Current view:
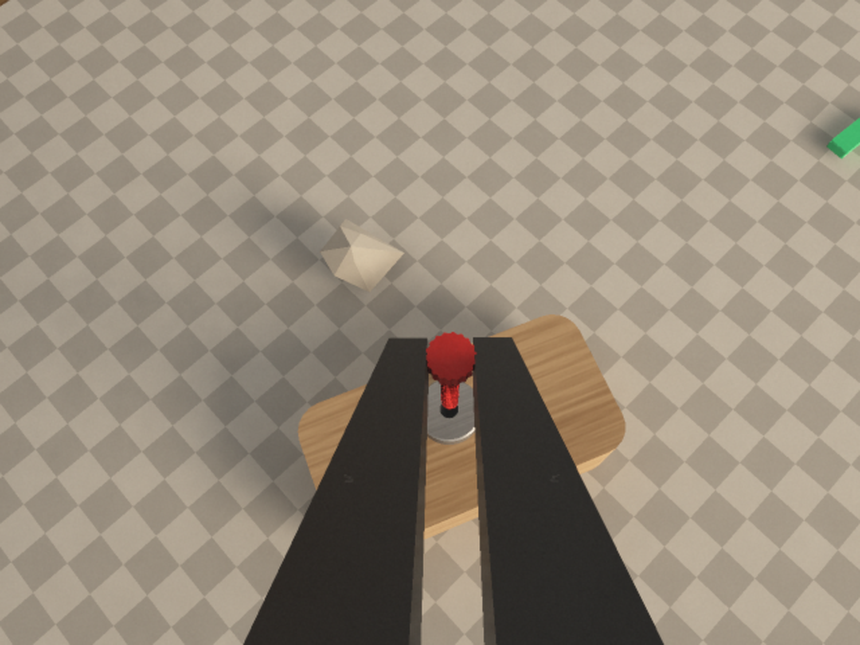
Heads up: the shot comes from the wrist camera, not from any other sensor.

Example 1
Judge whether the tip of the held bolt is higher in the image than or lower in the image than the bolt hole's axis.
Lower

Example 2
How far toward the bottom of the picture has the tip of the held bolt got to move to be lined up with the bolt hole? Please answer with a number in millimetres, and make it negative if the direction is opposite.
-1
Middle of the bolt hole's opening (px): [449, 409]
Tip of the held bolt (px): [449, 400]
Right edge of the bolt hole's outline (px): [458, 409]
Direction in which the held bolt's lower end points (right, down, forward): [0.02, 0.37, 0.93]
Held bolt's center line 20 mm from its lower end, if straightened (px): [450, 373]
